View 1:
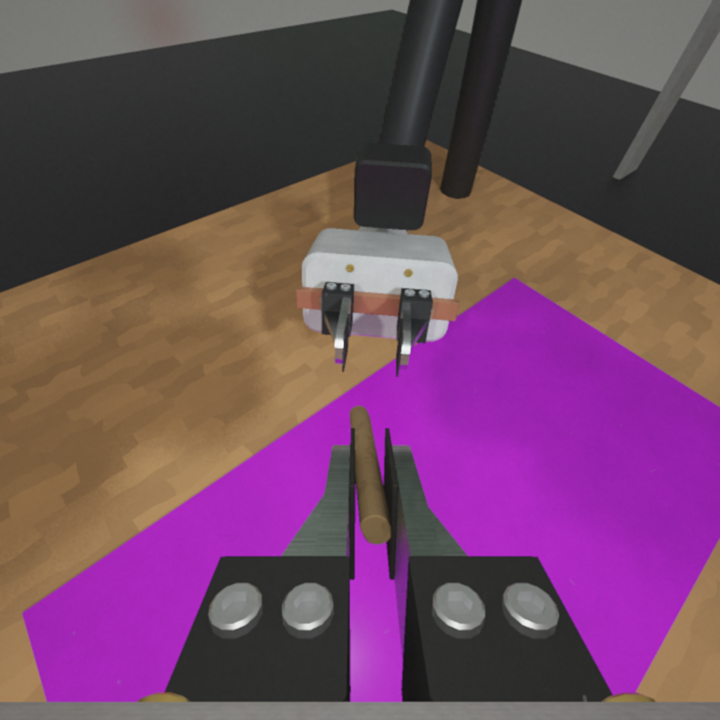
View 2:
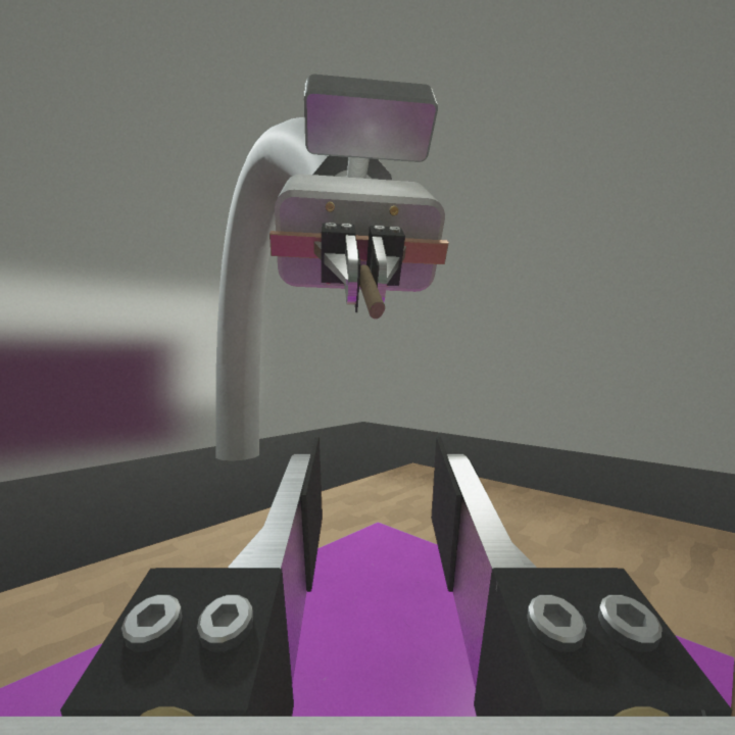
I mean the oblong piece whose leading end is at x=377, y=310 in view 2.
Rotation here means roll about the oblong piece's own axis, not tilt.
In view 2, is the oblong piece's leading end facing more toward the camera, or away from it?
toward

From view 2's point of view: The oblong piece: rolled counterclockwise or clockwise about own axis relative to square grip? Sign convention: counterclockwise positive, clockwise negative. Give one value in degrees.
-22.2
